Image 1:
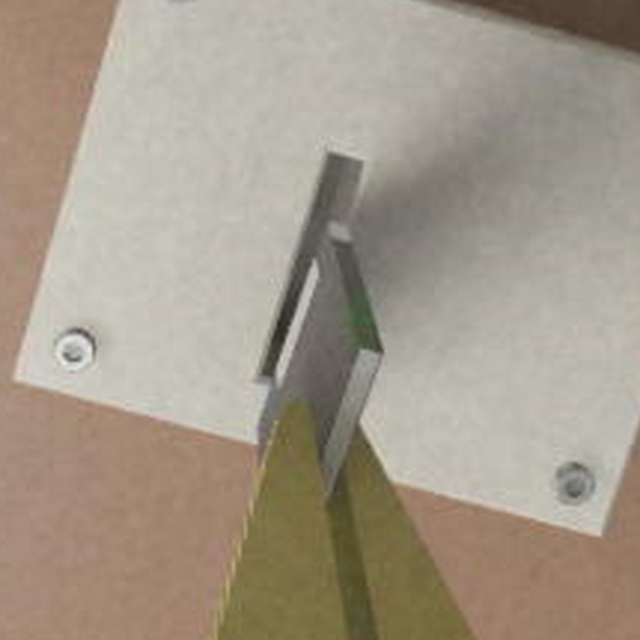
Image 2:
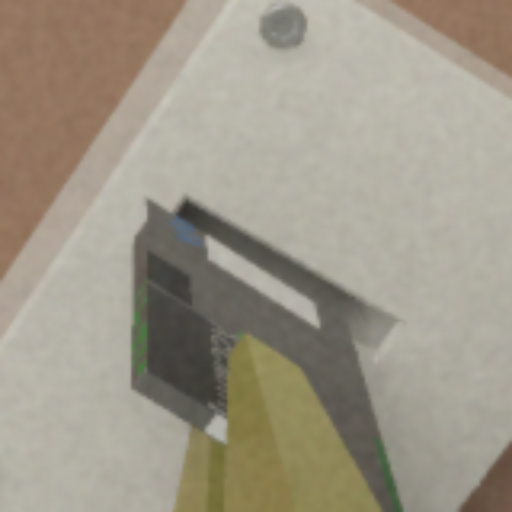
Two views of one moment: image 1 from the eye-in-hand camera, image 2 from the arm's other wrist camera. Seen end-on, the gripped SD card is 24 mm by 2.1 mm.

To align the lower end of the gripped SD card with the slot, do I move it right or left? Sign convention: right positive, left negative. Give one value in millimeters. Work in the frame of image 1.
2.5
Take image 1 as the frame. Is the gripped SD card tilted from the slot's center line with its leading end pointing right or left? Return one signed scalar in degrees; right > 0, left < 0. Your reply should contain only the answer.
1
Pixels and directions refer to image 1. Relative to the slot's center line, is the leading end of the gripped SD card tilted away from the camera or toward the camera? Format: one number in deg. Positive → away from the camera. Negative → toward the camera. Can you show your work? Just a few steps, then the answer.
If it were straight, the gripped SD card would be seen about 20° from end-on
It's seen about 23° from end-on
Its back end leans 23 - 20 = 3° away from the camera, so its leading end points toward the camera
Final answer: -3
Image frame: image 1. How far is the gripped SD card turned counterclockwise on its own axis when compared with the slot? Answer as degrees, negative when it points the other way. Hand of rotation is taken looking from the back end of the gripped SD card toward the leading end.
-1
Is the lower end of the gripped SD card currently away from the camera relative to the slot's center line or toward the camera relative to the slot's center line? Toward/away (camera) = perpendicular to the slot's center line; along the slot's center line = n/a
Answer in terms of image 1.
away
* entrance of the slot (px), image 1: [312, 271]
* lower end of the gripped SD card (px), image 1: [300, 327]
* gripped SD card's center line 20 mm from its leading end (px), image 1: [313, 414]
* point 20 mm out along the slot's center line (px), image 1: [329, 337]
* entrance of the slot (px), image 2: [283, 280]
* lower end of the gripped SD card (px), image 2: [242, 269]
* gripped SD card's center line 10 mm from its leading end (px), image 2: [249, 318]
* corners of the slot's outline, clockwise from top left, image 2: [186, 202], [398, 325], [376, 355], [164, 234]
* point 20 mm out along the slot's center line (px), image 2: [316, 390]
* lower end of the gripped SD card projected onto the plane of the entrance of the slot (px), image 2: [239, 255]
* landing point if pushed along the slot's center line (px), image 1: [299, 317]
